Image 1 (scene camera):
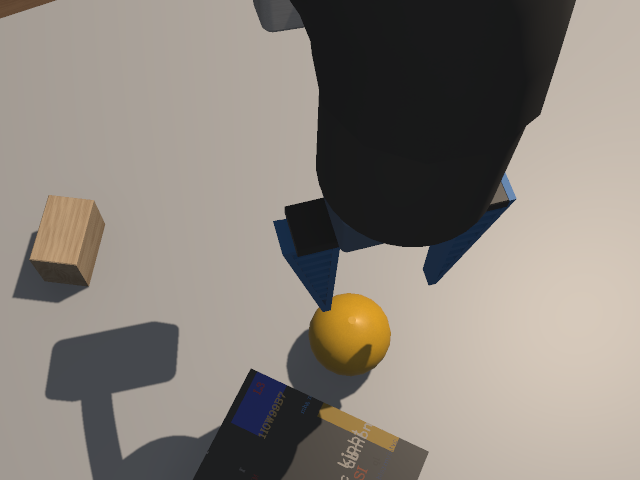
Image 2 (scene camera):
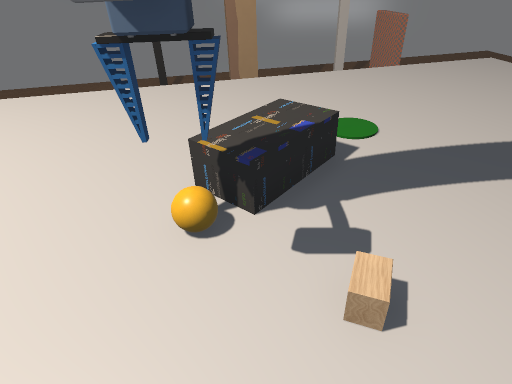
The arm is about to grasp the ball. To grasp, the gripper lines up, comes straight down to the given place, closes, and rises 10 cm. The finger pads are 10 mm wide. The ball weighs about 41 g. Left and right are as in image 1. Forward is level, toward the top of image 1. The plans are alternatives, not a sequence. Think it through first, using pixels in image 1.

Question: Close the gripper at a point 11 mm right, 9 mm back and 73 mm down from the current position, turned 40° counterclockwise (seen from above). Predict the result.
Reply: Open fingertips: [360, 384] and [409, 314]
Their height above the table: 33 mm
Way in: clear.
The fingers overlap it by 9 mm from their tips.
They meet a corner or a slope.
That's too steep for friction to hold.
Answer: It slips out as the fingers close.

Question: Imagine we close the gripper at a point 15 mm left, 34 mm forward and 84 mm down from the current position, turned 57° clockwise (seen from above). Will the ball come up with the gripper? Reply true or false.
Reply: Open fingertips: [308, 263] and [372, 316]
Their height above the table: 22 mm
Way in: a finger hits the ball at [370, 308].
Answer: false
